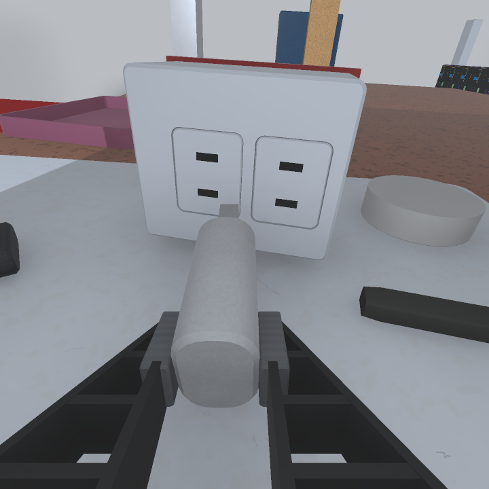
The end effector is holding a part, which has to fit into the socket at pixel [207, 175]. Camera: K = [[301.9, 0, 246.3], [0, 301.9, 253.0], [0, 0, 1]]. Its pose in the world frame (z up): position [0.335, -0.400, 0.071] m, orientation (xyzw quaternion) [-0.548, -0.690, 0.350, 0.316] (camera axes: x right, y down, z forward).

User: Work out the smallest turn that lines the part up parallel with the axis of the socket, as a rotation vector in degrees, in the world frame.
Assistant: [0, -3, -12]
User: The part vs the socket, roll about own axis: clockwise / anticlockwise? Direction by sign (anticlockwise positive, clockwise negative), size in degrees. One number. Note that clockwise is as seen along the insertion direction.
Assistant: 3
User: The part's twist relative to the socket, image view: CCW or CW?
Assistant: CCW
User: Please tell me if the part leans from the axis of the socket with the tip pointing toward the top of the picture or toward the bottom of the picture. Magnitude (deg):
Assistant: up, 4°
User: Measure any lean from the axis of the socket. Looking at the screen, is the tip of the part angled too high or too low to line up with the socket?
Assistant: Too high
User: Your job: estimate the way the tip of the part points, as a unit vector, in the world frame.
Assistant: [-0.98, -0.20, 0.06]
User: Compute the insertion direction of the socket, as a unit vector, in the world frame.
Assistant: [-1.00, 0.00, 0.00]
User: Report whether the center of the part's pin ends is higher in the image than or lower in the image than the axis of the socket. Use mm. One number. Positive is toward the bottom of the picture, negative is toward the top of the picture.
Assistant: 15.6
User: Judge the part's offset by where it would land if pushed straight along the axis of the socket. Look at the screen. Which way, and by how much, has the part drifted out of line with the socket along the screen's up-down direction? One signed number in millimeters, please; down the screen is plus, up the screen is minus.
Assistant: +15.6 mm
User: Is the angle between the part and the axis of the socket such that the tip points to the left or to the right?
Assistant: left
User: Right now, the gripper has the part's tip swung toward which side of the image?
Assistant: Left
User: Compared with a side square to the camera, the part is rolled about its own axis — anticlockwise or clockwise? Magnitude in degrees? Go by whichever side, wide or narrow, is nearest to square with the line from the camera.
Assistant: anticlockwise, 6°
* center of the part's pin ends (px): (230, 221)
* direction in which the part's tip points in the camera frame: [0.00, -0.60, 0.80]
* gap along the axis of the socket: 2.0 mm
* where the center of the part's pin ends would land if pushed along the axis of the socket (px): (231, 218)
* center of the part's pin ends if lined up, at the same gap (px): (205, 177)
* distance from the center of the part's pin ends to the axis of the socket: 17.5 mm
